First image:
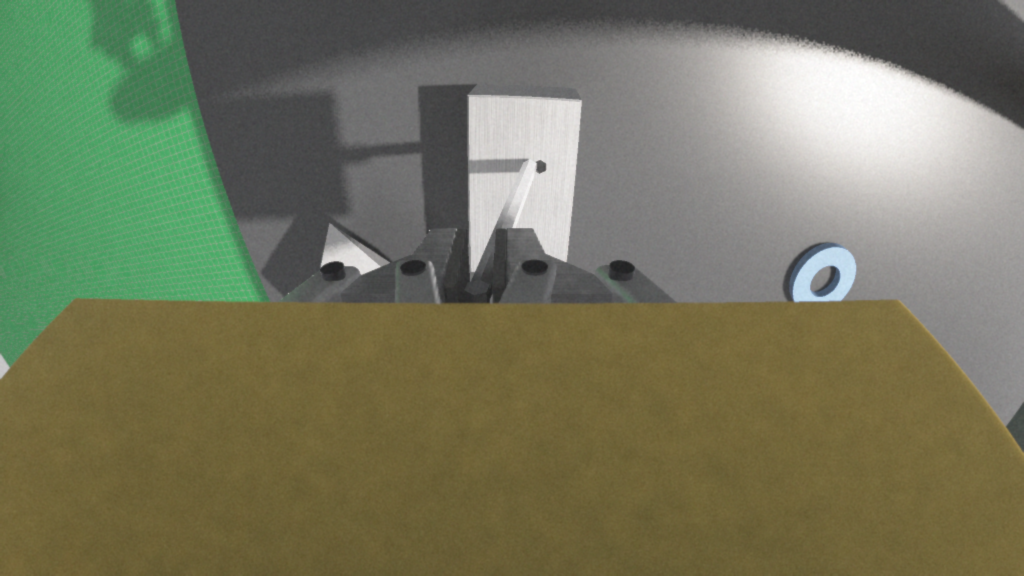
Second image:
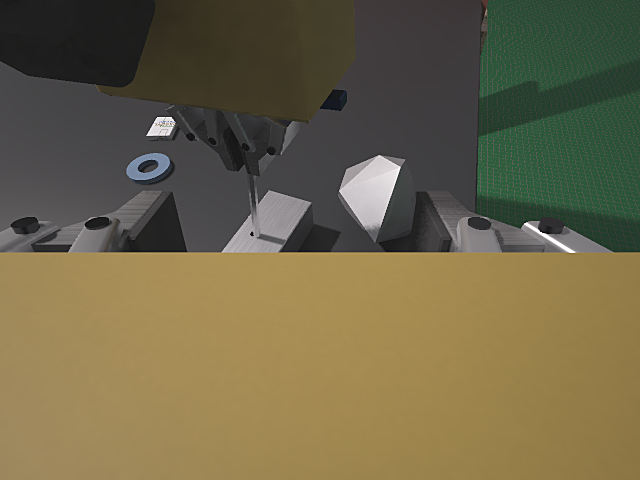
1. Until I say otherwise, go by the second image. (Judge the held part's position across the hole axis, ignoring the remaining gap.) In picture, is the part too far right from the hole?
Yes

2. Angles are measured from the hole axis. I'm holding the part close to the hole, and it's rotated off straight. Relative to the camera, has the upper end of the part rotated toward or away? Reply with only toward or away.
toward

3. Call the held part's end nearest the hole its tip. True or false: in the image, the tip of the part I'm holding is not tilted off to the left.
False

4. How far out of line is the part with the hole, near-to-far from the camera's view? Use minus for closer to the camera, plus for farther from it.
-2.6 mm

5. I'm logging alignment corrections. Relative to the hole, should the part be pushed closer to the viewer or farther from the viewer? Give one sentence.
It should be pushed farther from the viewer.
